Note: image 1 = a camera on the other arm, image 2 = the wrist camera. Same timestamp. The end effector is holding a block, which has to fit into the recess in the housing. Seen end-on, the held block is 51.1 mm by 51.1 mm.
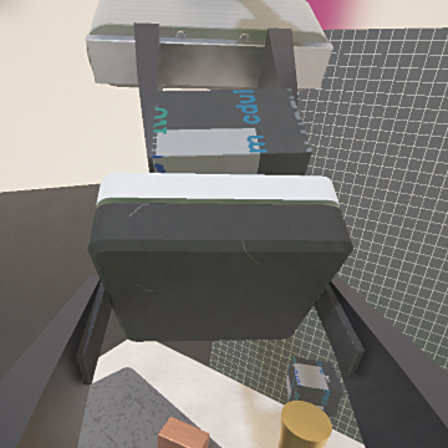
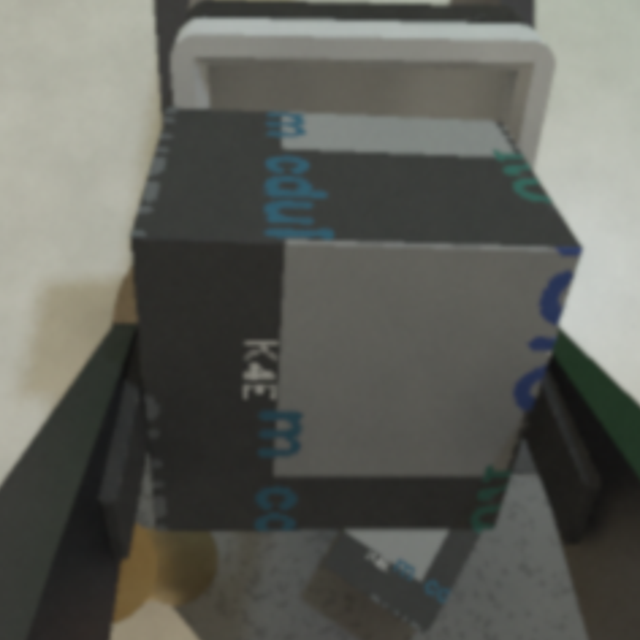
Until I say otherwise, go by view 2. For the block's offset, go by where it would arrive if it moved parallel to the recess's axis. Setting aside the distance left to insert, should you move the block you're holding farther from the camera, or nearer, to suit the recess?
Farther
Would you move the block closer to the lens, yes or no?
No
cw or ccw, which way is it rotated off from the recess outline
cw
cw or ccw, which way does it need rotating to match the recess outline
ccw
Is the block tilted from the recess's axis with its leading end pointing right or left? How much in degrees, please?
Left, 1.2 degrees
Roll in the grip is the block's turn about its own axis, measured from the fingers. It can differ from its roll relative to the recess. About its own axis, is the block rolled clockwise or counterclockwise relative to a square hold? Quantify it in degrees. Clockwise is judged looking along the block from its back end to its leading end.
Clockwise, 2.3 degrees
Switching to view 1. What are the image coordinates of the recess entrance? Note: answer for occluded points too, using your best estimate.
[213, 243]
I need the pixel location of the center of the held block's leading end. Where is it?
[228, 207]
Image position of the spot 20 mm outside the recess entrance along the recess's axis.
[210, 201]
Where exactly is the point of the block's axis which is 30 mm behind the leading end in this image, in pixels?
[222, 154]
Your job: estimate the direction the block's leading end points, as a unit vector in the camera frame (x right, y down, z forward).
[0.06, 0.82, -0.56]
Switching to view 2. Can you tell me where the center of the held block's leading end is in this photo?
[325, 254]
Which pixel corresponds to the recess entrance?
[356, 209]
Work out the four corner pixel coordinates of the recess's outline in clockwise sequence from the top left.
[205, 68], [521, 73], [475, 320], [220, 320]
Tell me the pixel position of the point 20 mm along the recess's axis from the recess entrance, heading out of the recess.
[365, 268]
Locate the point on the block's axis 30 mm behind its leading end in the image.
[339, 373]
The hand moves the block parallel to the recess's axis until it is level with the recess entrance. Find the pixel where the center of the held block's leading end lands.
[322, 206]
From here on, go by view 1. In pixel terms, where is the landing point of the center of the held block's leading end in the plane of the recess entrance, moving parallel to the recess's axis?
[231, 243]
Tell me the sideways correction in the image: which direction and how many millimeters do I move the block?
Left, 6.5 mm
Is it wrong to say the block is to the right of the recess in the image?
No
